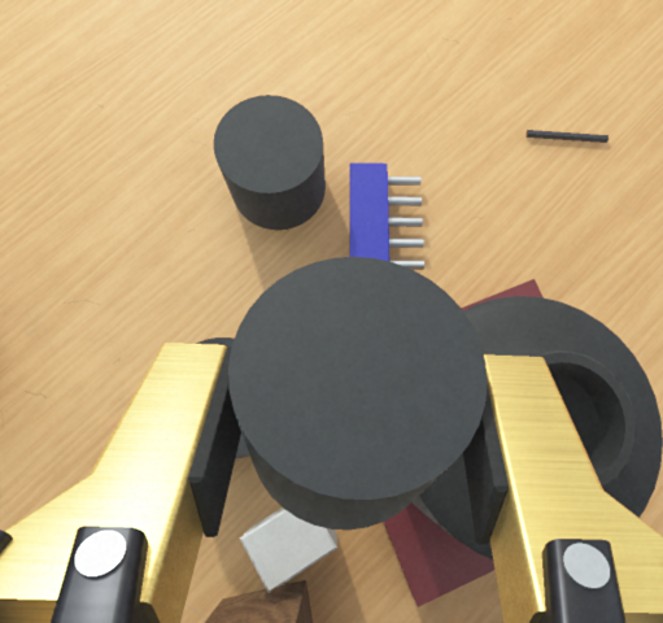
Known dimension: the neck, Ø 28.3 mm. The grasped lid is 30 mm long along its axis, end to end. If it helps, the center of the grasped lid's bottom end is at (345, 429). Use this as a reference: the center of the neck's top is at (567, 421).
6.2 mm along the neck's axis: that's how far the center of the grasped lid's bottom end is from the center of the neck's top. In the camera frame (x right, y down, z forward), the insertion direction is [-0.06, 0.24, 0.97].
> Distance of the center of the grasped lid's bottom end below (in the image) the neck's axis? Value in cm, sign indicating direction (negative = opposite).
0.2
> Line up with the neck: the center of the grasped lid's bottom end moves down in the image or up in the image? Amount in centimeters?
up, 0.2 cm
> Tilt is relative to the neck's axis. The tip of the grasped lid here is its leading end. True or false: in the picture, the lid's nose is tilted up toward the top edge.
False
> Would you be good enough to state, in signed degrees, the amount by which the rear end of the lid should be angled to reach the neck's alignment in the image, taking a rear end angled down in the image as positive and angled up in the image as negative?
+14.1°
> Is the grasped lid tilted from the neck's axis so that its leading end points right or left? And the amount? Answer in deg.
left, 3.0°
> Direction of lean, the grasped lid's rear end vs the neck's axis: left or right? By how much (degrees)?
right, 3.0°
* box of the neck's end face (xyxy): [499, 352, 634, 493]
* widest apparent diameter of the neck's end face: 144 px
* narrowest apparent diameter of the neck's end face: 131 px
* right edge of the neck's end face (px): (634, 421)
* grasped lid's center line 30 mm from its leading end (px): (360, 366)
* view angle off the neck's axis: 22.6°
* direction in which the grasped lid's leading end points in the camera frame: [-0.11, 0.46, 0.88]
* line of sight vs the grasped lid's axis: 16.2°
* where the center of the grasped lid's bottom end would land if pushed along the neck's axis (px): (345, 430)
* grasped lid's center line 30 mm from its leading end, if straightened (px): (348, 422)
